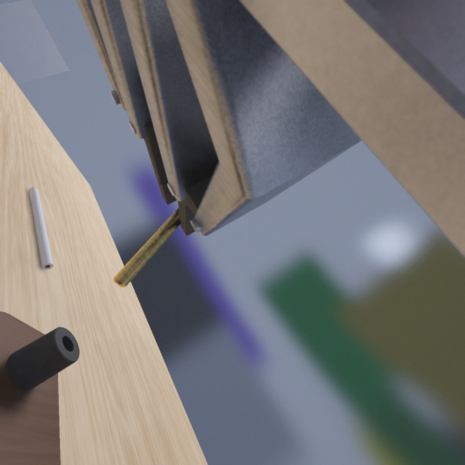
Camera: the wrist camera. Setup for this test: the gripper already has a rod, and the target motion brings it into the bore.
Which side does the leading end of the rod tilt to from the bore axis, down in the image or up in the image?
down

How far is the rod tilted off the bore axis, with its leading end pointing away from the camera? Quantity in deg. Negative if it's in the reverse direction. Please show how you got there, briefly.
If it were straight, the rod would be seen about 79° from end-on
It's seen about 96° from end-on
Its back end leans 96 - 79 = 17° farther from the camera, so its leading end points closer to the camera
So: -17

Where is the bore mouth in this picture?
x=68, y=343

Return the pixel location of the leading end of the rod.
x=117, y=284

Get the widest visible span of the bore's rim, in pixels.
17

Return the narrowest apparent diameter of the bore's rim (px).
9

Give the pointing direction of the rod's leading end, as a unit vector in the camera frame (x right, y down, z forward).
[-0.48, 0.71, -0.52]

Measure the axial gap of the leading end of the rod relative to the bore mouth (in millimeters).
26.3

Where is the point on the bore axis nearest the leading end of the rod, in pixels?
x=130, y=306

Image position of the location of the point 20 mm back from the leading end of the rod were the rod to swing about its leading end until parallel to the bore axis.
x=160, y=260

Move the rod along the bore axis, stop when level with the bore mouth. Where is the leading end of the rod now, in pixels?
x=54, y=320
